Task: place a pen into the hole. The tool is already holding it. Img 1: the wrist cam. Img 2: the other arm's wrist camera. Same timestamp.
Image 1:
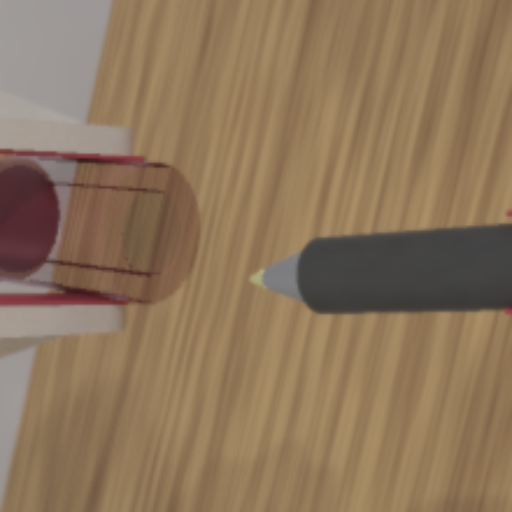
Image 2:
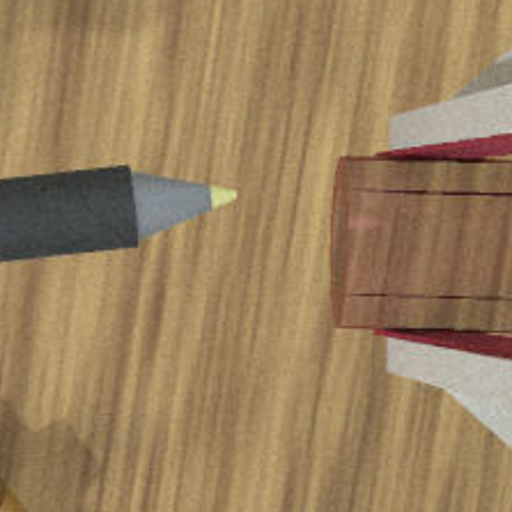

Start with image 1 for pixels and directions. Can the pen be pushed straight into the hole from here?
Not yet. Swing the pen's back end 7 degrees toward the bottom of the picture and 5 degrees away from the viewer, pivoting on its leading end. Shift the pen 4.3 mm toward the top of the picture and 7.8 mm toward the viewer. Then push it straight in.
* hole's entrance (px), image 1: (153, 233)
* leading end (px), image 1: (252, 279)
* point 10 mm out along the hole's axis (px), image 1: (213, 239)
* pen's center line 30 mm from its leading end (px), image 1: (450, 269)
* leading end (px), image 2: (236, 194)
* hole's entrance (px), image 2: (338, 242)
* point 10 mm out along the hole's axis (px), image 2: (242, 239)
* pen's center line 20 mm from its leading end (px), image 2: (57, 214)
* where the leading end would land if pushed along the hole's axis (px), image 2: (332, 196)
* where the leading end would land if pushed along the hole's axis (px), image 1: (190, 271)
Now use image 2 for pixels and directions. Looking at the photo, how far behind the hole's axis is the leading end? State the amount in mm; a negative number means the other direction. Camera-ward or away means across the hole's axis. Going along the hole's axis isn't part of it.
7.5
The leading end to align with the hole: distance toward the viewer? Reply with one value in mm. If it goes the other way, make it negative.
7.5
